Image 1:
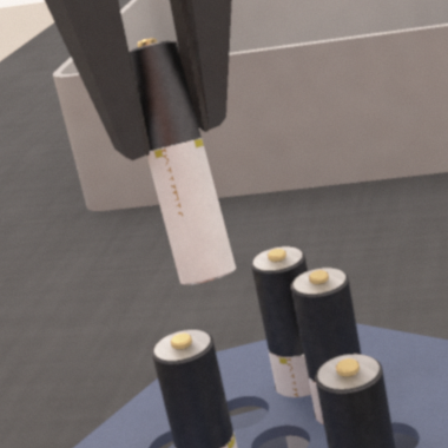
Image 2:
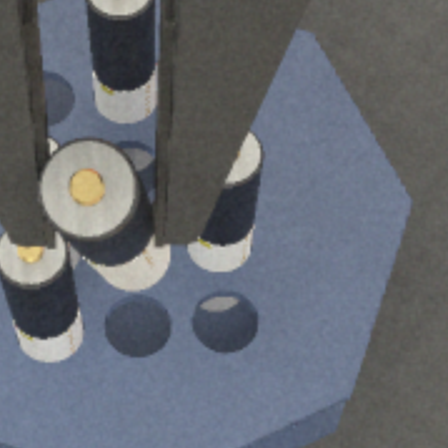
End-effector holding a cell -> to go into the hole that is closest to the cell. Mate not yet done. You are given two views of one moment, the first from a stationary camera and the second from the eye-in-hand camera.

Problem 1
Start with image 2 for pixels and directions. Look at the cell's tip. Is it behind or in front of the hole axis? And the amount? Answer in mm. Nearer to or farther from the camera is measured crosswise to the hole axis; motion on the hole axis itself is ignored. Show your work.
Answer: Image 2: tip at (132, 252), hole at (138, 325)
Image 1: tip at (208, 277), hole at (241, 412)
Let g be the gap along the axis, d the offset away from image 2's camera, and s the offset to the right in image 2
s ≈ -0.1 mm
In image 2 it looks 10.0 mm out along the axis: 0.39 g + 0.92 d = 10.0
In image 1 it looks 25.0 mm out along the axis: 0.84 g - 0.49 d - 0.22 s = 25.0
Solving: g = 28.9 mm, d = -1.4 mm
So: in front, 1.4 mm
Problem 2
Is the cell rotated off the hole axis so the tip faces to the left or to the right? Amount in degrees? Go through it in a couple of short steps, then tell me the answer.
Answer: Tip at (132, 252)
30 mm back along its center line: (105, 213)
If it were straight, that would be at (125, 132)
The difference has a component of 24.9 px to the left
At about 8.85 px/mm, that's 24.9 / 8.85 = 2.8 mm
Its top leans asin(2.8 / 30) = 5° that way, so its tip points to the right
So: right, 5 degrees
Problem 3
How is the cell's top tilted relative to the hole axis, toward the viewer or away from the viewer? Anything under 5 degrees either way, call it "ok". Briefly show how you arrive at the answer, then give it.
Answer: Tip at (132, 252)
30 mm back along its center line: (105, 213)
If it were straight, that would be at (125, 132)
The difference has a component of 72.9 px toward the viewer
At about 7.91 px/mm, that's 72.9 / 7.91 = 9.2 mm
Its top leans asin(9.2 / 30) = 18° that way, so its tip points away from the viewer
So: toward
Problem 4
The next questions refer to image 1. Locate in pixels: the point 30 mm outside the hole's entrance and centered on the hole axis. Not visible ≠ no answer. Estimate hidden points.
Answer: (211, 274)
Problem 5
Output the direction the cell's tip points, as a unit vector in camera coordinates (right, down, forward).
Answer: [0.25, 0.97, 0.03]
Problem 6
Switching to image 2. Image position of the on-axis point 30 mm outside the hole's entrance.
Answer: (132, 239)
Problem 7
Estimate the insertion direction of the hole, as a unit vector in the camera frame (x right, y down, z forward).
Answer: [-0.03, 0.28, 0.96]
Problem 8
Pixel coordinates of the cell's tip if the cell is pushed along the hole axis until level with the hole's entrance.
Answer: (138, 334)
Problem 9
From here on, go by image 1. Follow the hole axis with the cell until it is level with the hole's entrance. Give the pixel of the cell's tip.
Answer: (237, 409)
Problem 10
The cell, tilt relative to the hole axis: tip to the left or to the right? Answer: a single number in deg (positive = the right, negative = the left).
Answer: 2
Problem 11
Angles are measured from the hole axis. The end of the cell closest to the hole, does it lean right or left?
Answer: It leans right.
